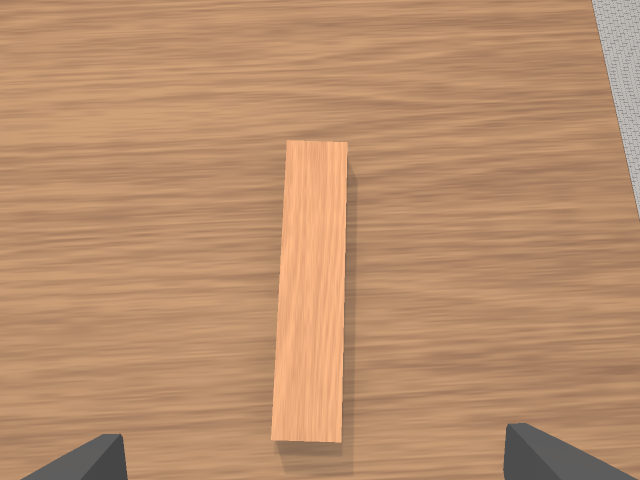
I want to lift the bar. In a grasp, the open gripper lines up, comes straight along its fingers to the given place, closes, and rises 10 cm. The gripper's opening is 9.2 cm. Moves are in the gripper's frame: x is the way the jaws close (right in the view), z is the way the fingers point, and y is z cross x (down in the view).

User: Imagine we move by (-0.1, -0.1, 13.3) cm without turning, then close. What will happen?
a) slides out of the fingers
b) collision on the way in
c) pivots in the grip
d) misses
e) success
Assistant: e

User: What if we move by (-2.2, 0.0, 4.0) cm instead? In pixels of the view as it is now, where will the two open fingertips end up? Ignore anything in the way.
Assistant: (104, 378) and (386, 371)

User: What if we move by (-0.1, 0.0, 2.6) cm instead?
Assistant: (156, 399) and (464, 392)
